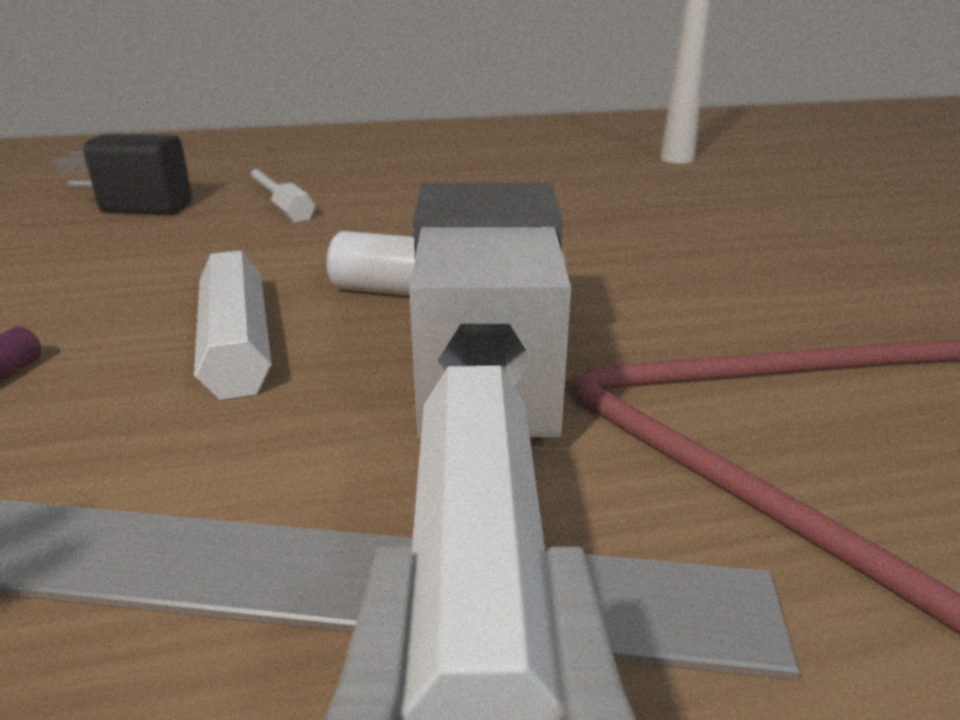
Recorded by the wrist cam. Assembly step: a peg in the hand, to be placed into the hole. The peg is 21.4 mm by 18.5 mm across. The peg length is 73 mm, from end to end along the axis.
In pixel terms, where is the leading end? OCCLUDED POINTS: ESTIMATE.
(474, 402)

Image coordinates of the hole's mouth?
(484, 360)

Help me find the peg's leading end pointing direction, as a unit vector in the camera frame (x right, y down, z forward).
[-0.02, -0.49, 0.87]

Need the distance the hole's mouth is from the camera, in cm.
17.7 cm

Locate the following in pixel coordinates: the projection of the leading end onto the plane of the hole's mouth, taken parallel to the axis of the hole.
(474, 352)

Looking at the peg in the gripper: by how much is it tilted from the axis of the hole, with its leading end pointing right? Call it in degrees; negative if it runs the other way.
-1

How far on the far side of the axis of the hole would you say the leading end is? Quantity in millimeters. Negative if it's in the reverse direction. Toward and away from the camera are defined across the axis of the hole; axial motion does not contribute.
-2.3

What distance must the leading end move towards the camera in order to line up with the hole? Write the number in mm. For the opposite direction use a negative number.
-2.3

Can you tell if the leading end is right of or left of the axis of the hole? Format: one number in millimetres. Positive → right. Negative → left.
-2.5

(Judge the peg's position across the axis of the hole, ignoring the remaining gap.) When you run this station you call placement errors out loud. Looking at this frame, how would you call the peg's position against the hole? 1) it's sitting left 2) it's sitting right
1
